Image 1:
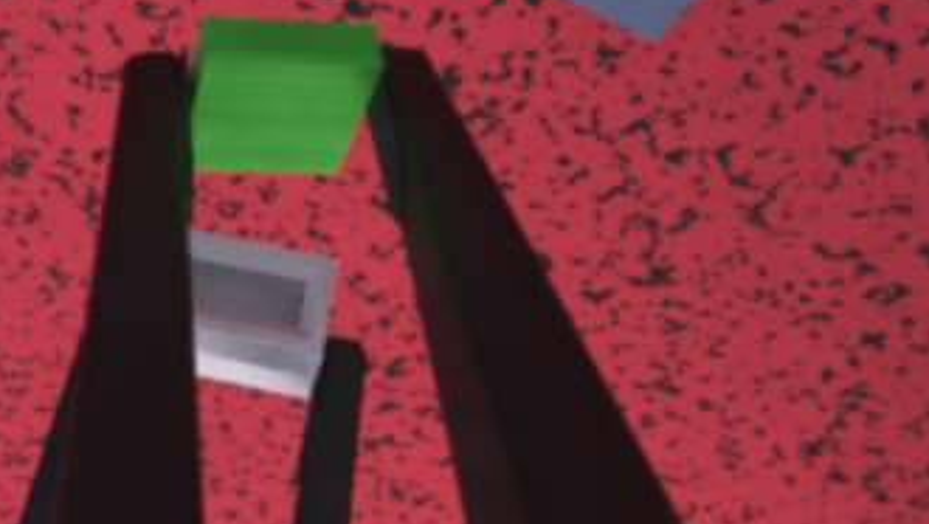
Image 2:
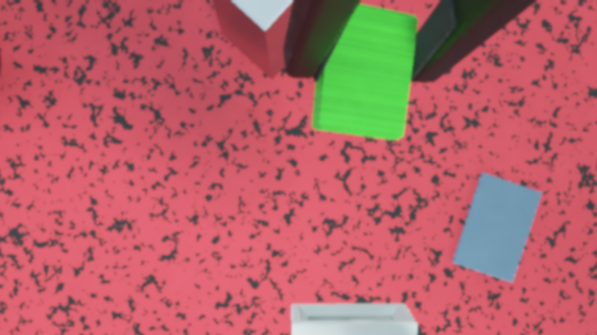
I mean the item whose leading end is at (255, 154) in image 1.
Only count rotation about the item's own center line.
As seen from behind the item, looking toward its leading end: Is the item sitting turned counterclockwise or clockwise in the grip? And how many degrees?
counterclockwise, 0.2°
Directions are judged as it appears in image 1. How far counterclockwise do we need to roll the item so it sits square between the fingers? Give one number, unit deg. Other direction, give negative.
-0.2
